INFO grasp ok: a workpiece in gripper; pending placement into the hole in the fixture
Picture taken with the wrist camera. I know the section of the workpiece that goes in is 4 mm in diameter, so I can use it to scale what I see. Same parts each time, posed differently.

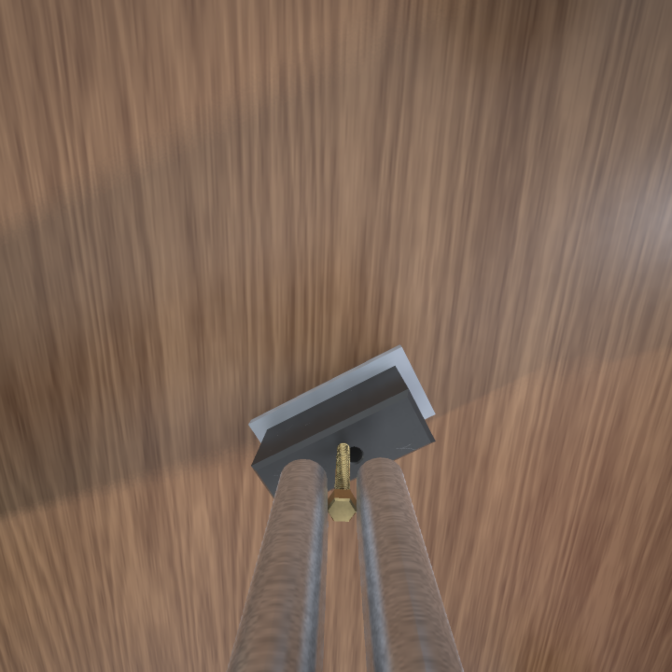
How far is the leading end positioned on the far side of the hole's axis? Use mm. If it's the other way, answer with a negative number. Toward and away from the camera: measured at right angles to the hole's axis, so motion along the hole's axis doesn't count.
-3

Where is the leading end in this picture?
(343, 448)

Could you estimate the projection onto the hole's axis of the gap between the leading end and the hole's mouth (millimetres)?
0

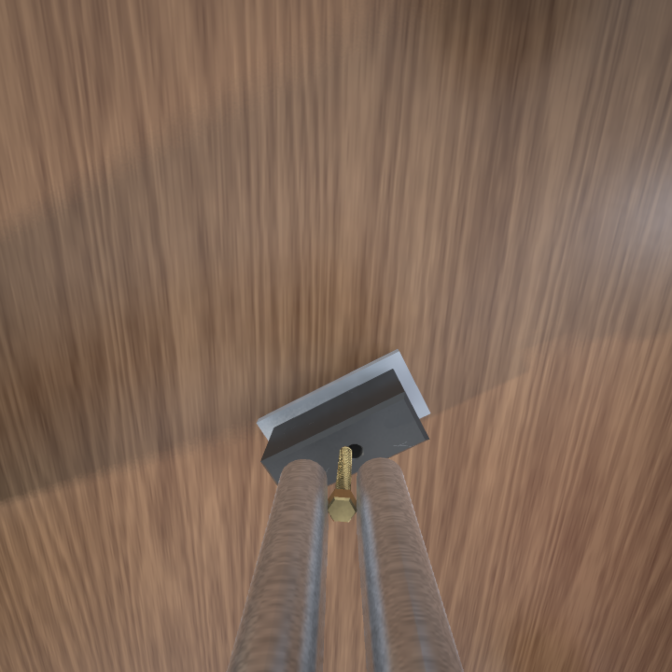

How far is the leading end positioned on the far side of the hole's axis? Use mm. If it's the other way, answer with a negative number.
-6

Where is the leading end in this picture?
(345, 452)

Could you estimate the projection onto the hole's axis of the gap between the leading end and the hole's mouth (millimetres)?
8

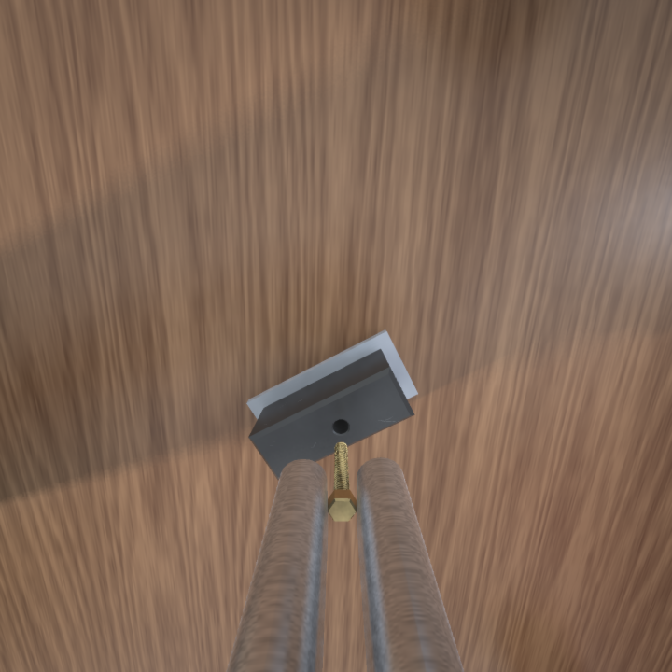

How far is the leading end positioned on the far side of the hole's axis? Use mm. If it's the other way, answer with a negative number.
0

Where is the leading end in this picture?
(341, 447)

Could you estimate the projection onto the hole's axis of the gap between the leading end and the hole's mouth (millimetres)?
11

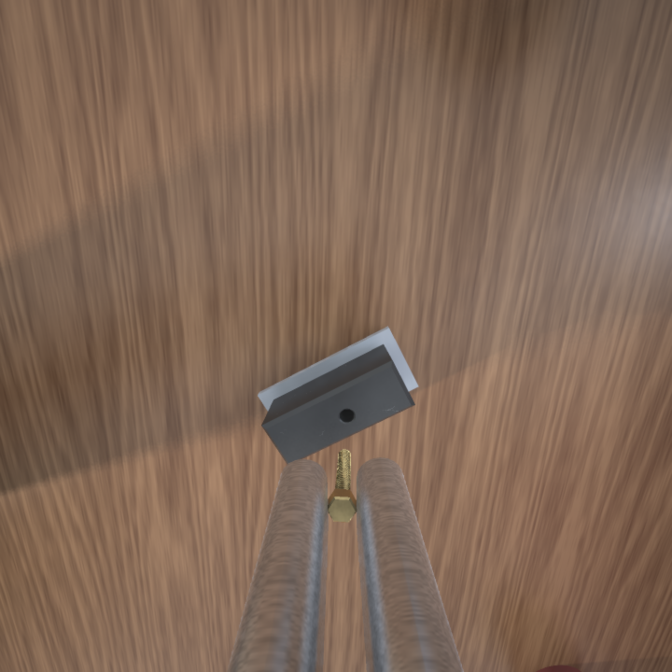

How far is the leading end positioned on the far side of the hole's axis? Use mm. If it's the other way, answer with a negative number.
+2

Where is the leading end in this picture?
(344, 454)

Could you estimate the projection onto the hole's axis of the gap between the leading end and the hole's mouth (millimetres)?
20

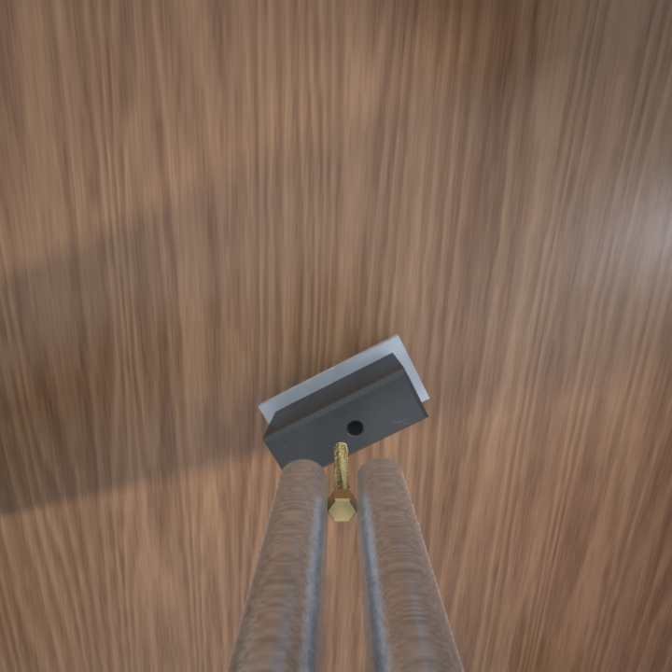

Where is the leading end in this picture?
(341, 447)

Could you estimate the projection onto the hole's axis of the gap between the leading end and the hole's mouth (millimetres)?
11

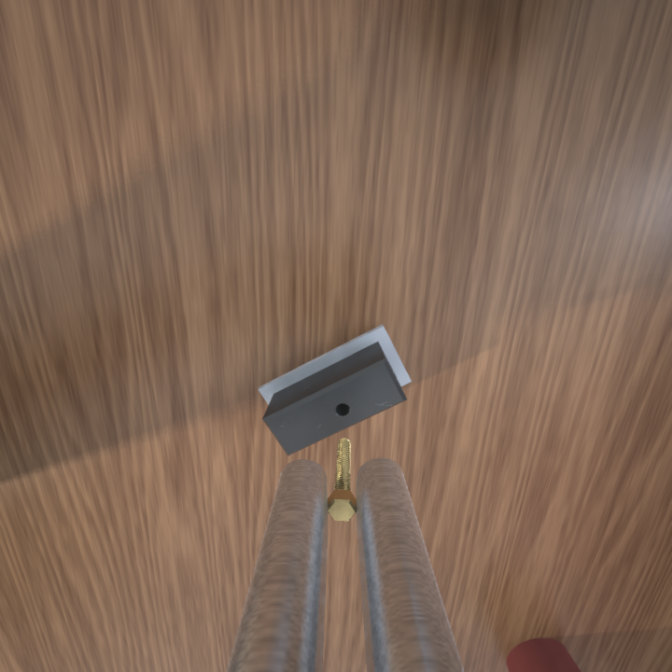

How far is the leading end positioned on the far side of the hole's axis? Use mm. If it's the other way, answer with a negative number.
-4

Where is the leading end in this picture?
(344, 443)

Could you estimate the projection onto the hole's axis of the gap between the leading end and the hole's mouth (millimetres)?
27

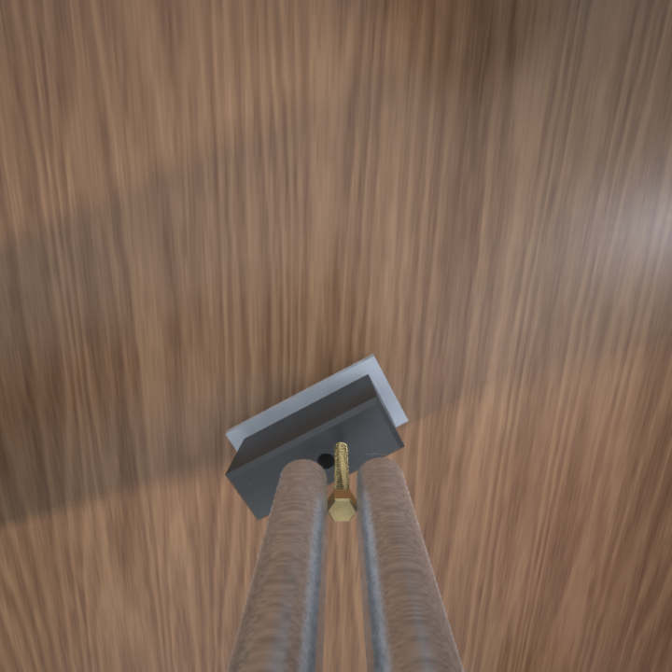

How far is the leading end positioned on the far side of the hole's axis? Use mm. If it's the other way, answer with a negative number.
-7

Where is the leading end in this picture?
(341, 447)

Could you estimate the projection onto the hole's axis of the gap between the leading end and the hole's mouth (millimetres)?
3

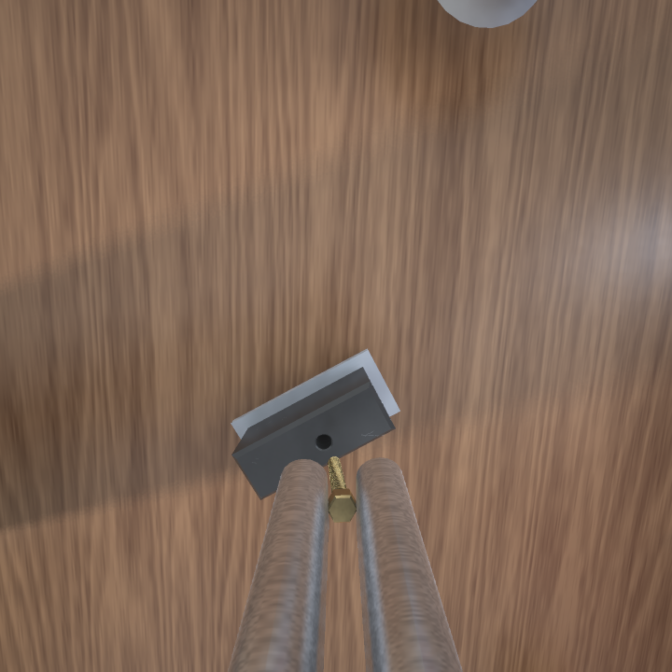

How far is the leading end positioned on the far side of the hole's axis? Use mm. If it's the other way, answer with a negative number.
0

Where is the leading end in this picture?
(334, 462)

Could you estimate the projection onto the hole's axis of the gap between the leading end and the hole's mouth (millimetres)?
13
